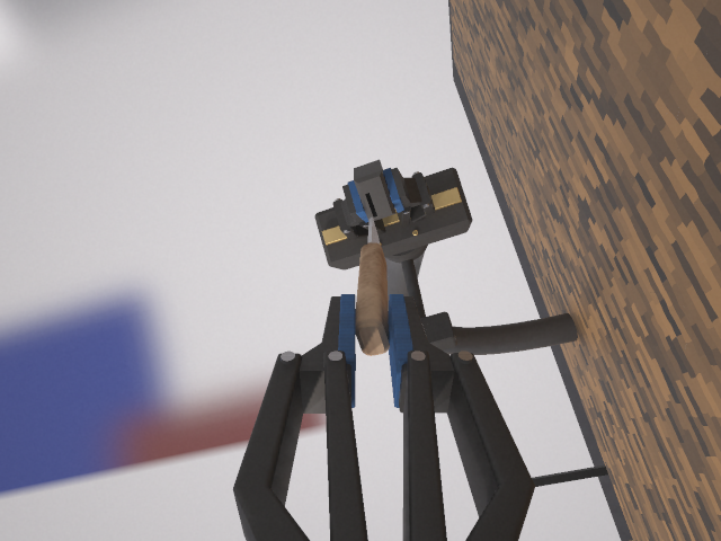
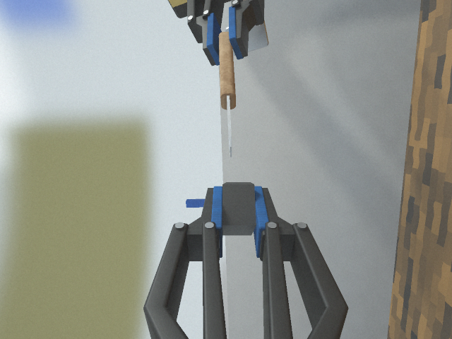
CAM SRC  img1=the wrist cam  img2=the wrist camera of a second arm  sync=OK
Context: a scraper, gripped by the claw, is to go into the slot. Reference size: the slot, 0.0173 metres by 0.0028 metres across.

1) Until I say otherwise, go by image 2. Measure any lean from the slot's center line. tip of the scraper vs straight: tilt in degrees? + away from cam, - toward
-4°

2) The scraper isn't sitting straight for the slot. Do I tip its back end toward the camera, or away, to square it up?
Toward

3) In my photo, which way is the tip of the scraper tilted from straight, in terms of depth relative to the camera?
Toward the camera

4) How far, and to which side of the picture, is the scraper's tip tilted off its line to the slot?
2° to the right

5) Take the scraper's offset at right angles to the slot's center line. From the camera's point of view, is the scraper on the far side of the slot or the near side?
The near side

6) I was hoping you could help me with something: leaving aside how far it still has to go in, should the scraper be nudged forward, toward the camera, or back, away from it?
back
